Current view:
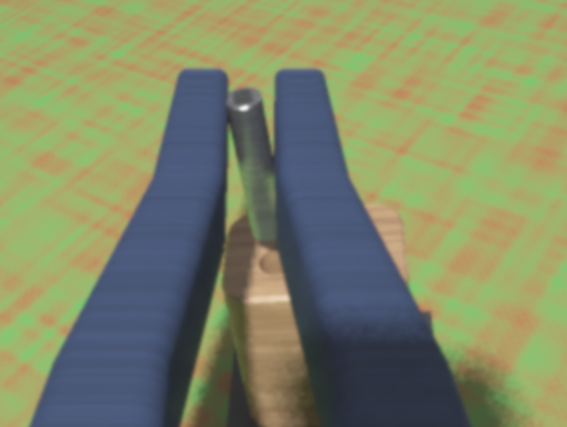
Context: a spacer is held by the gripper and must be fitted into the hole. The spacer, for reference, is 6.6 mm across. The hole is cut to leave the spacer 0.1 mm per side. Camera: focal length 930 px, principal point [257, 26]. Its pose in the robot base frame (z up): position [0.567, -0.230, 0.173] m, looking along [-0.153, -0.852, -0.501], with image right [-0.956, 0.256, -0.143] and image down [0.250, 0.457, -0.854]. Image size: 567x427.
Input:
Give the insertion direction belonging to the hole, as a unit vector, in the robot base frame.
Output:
[0.00, 0.00, -1.00]
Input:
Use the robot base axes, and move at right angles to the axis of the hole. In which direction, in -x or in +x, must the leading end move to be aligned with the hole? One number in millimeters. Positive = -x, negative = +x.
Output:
+0.4
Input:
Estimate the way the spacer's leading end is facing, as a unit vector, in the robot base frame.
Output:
[-0.01, 0.01, -1.00]
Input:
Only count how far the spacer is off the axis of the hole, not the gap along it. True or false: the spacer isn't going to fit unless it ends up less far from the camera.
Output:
False
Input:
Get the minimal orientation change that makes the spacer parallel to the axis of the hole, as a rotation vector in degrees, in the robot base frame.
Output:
[0, -1, 0]
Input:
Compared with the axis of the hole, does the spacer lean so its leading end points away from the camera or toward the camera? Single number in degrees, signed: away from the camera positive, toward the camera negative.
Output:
-0.3
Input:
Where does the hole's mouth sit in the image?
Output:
[276, 260]
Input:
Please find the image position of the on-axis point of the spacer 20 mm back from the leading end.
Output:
[252, 145]
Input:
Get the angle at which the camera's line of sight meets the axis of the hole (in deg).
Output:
45.9°
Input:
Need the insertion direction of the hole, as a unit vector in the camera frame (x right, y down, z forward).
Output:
[0.14, 0.85, 0.50]
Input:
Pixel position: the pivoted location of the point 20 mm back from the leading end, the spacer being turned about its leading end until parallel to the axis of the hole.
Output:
[253, 145]
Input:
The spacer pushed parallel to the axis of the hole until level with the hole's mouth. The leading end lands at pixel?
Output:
[275, 264]
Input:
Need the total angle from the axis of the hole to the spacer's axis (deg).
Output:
0.7°
